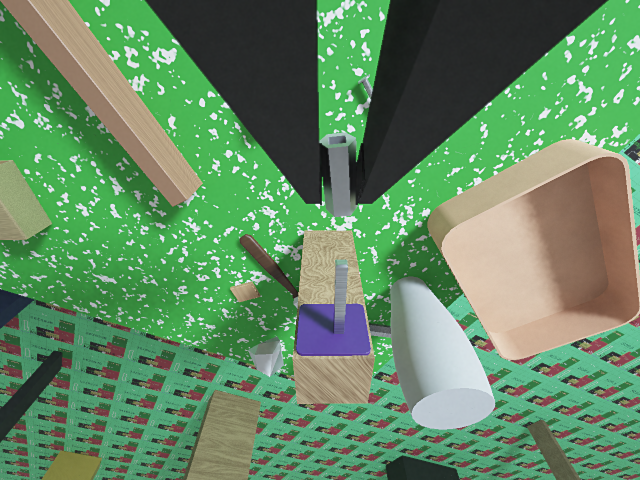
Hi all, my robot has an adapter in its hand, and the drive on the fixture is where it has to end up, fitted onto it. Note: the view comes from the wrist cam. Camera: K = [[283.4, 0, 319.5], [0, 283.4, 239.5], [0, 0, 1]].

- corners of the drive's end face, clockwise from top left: [336, 259], [346, 258], [347, 265], [336, 265]
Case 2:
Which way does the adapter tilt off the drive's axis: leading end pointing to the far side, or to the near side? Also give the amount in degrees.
10° to the far side
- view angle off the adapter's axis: 53°
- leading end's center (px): [341, 208]
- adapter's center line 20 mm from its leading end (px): [339, 168]
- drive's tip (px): [341, 262]
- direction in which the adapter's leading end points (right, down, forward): [0.11, 0.73, 0.67]
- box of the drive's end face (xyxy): [336, 258, 347, 265]
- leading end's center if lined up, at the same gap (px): [343, 207]
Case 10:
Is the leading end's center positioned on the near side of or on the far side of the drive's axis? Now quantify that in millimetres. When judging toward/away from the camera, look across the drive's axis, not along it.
0.9 mm to the near side
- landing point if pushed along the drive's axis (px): [339, 262]
